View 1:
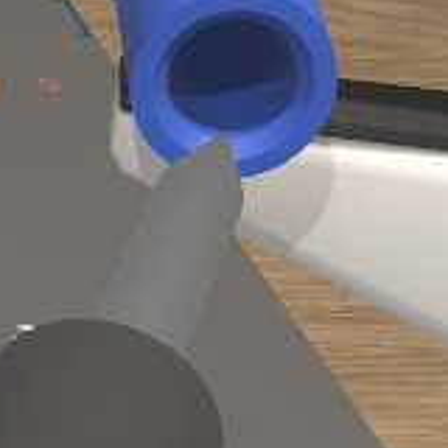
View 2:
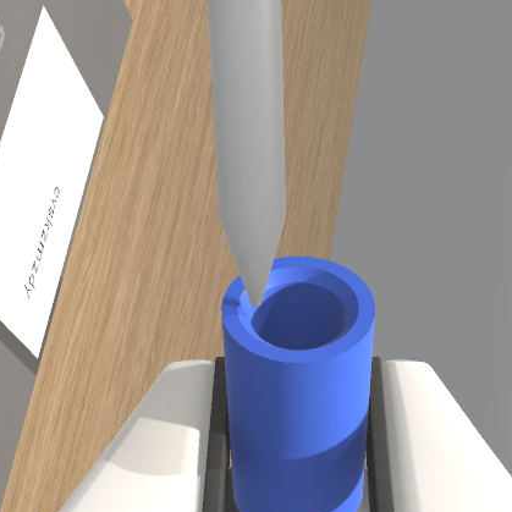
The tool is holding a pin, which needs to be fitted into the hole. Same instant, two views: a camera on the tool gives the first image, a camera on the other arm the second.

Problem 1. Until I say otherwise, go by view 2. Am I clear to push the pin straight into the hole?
Not yet. Swing the pin's back end 16° to the near side, pivoting on its tip. Shift the pin 3.6 mm right. Then push it straight in.
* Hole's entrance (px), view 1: (233, 86)
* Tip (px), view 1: (224, 139)
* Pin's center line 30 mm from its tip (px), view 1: (123, 371)
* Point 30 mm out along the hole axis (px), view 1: (290, 329)
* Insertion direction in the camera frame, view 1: [0.03, -0.60, 0.80]
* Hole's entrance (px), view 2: (298, 306)
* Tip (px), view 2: (256, 304)
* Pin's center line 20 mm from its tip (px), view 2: (247, 72)
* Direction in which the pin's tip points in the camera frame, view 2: [0.02, 0.89, 0.45]
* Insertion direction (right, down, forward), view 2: [0.00, 0.73, 0.68]
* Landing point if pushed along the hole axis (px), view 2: (256, 307)
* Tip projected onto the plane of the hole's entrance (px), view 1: (224, 137)
